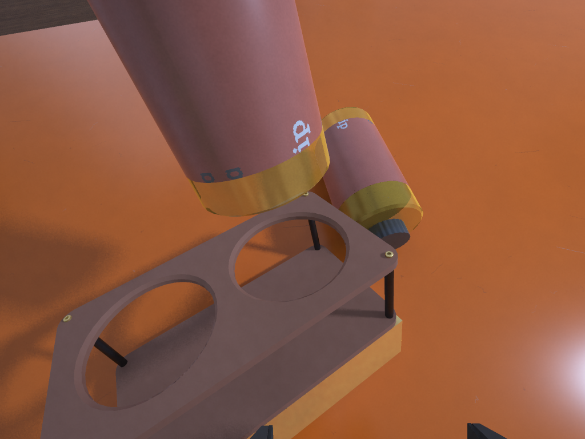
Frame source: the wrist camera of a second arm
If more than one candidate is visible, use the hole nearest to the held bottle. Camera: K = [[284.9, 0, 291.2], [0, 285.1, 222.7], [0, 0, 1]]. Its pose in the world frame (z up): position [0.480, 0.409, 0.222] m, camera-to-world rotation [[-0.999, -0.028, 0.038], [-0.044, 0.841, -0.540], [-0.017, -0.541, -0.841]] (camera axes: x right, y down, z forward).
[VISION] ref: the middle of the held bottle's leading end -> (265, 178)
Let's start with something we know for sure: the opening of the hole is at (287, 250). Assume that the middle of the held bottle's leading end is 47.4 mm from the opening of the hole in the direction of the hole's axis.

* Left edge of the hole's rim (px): (232, 267)
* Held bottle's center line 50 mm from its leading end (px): (220, 61)
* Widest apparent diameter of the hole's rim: 117 px
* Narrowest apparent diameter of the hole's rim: 80 px
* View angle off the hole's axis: 47 degrees
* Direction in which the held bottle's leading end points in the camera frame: [0.28, 0.77, 0.57]
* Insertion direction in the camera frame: [0.21, 0.76, 0.62]
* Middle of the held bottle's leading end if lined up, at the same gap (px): (265, 179)

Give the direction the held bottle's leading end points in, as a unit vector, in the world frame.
[-0.28, 0.33, -0.90]

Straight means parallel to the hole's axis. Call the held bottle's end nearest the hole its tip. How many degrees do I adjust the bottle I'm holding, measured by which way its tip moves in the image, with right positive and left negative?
-3°

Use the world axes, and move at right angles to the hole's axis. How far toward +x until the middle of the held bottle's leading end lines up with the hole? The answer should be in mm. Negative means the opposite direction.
0

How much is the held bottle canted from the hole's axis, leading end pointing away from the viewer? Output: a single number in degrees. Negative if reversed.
-3

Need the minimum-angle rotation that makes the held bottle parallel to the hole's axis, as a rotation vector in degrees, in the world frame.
[-2, -4, -1]

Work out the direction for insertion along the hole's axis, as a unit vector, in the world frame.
[-0.21, 0.30, -0.93]
